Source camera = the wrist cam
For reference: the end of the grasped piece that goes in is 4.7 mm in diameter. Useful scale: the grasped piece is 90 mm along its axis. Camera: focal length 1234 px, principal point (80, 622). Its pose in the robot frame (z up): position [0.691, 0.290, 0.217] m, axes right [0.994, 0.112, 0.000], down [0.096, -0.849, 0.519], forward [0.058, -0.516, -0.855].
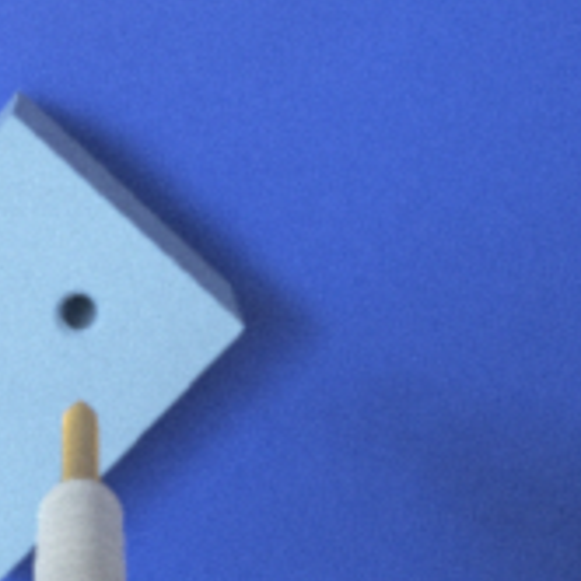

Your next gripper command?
It's lined up and straight, so guide it straight in.
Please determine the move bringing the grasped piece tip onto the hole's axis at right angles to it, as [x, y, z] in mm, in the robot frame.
[-0.2, 0.4, 0.0]
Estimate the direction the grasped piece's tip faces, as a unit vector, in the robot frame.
[0.00, 0.00, -1.00]
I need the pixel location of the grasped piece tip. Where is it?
(80, 401)
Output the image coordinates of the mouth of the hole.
(79, 314)
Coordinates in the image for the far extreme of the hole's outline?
(79, 332)
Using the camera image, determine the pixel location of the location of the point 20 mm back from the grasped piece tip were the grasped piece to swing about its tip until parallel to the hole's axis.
(80, 462)
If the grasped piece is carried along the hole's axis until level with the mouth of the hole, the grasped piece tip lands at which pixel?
(80, 317)
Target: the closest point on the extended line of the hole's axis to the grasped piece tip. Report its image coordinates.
(79, 398)
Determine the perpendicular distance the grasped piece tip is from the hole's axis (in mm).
0.5 mm
